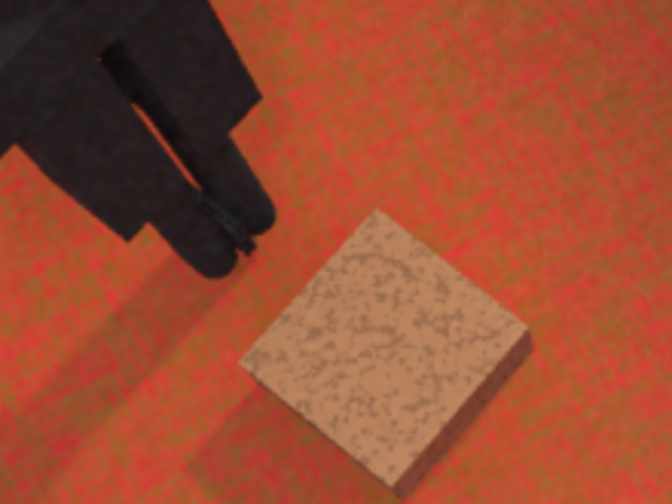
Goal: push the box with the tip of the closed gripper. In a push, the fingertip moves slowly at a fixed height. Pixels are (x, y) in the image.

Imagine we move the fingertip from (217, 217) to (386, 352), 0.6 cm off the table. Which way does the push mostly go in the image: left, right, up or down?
right

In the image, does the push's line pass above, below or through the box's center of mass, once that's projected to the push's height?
Through it

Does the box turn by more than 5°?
No.
